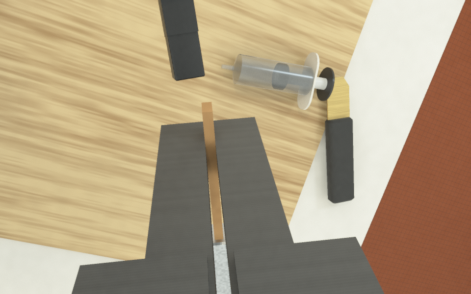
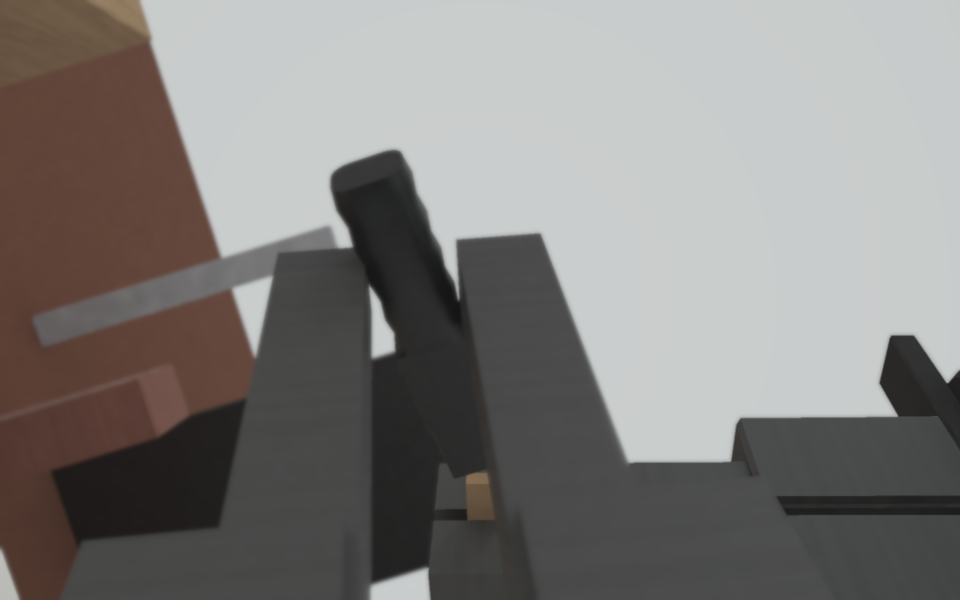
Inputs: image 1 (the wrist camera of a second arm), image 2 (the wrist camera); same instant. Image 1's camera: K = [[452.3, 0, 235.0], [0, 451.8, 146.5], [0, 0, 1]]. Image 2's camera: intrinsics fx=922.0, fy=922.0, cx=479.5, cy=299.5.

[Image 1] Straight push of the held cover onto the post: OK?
No. Swing the held cover's tail end 4° right and 15° to the near side, pivoting on its leading end. Twist it 8° clockwise, as seen from its tail end. Move the held cover 4.1 mm right. Then slide it straight on.
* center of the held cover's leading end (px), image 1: x=188, y=77
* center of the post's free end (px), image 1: x=206, y=106
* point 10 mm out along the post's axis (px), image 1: x=203, y=71
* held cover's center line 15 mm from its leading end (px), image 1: x=178, y=18
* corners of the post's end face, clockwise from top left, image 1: x=201, y=102, x=211, y=101, x=212, y=111, x=202, y=112
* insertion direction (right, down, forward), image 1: [0.05, 0.87, 0.49]
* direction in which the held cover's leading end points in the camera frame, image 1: [0.15, 0.96, 0.24]
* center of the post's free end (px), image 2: x=484, y=478
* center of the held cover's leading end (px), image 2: x=483, y=454
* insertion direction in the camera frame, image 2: [0.03, 0.86, 0.51]
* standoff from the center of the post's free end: 8.9 mm
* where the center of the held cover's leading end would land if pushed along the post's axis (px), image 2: x=485, y=494
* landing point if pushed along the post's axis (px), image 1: x=191, y=108
